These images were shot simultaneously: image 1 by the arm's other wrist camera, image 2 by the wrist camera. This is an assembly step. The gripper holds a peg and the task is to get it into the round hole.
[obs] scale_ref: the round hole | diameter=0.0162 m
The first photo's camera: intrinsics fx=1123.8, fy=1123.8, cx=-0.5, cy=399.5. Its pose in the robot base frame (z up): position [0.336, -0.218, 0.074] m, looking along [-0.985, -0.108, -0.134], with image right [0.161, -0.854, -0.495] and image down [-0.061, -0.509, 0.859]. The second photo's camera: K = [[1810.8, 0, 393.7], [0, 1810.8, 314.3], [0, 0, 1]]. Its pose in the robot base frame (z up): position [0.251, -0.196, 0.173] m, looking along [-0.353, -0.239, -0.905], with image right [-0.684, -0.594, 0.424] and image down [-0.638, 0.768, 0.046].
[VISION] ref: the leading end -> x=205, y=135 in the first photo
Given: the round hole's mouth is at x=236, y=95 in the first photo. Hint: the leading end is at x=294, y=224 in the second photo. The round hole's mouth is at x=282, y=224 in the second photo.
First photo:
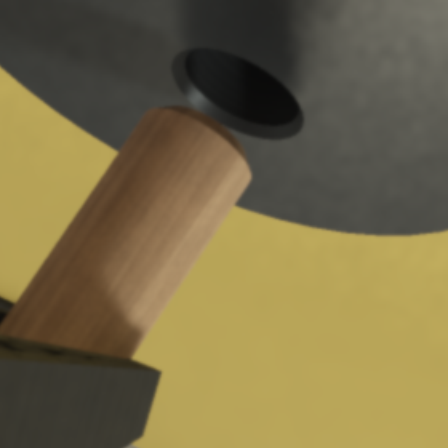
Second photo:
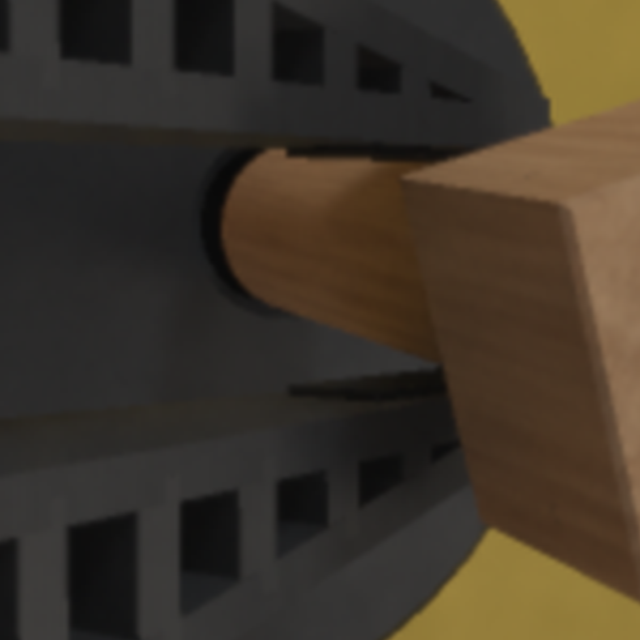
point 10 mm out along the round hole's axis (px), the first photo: x=199, y=160
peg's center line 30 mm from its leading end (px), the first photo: x=73, y=330
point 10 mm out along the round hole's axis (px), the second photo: x=321, y=224
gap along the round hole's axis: 7.4 mm
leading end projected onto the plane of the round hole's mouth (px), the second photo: x=266, y=224
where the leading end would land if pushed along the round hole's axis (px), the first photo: x=232, y=87
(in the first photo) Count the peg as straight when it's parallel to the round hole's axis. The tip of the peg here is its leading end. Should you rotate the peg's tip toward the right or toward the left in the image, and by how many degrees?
Toward the left, 4°
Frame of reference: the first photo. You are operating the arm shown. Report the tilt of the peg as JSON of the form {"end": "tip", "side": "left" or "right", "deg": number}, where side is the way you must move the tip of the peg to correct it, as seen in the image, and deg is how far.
{"end": "tip", "side": "left", "deg": 4}
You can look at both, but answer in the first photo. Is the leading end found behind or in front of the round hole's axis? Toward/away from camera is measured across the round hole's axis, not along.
in front
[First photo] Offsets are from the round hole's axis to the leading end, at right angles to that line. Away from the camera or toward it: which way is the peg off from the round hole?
toward
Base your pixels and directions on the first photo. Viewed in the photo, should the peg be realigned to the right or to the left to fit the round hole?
Right
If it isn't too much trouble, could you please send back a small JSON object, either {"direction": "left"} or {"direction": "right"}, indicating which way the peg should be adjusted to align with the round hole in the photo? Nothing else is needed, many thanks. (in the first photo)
{"direction": "right"}
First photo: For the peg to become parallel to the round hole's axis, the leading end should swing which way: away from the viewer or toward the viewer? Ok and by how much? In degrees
away, 3 degrees
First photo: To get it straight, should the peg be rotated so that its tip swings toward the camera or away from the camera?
Away from the camera
